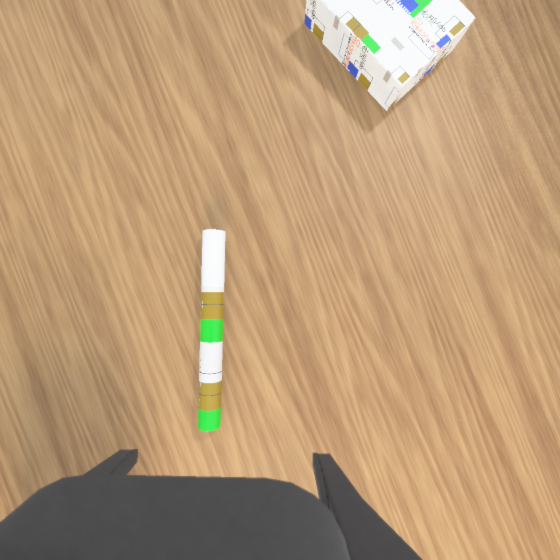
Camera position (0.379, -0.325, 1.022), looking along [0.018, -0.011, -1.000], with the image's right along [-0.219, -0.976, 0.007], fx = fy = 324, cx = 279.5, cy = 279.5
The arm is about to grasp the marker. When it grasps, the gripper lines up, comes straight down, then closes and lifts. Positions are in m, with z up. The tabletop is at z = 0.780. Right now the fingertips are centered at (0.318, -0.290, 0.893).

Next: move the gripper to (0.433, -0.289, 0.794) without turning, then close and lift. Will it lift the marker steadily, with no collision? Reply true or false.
false

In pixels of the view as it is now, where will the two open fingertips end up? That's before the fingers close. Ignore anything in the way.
(161, 221) and (259, 224)

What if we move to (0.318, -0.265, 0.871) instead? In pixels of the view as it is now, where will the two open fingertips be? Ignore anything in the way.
(105, 442) and (254, 445)

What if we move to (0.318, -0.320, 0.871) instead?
(221, 415) and (369, 419)
